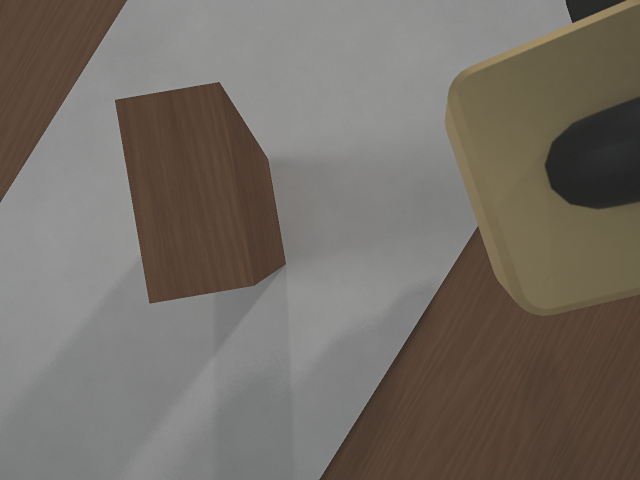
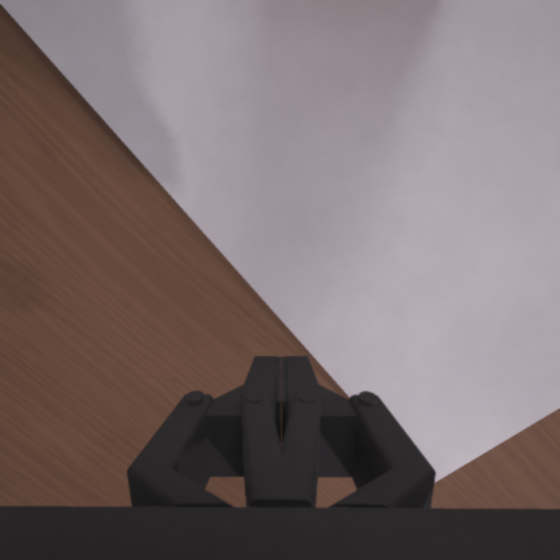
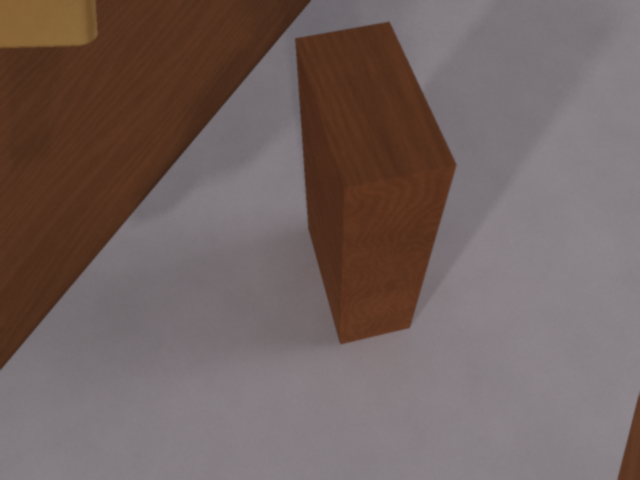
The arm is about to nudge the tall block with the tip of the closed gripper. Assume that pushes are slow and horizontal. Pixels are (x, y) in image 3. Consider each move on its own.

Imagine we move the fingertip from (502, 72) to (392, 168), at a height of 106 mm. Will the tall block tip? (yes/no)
yes

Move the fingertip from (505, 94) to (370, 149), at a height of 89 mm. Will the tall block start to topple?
Yes.
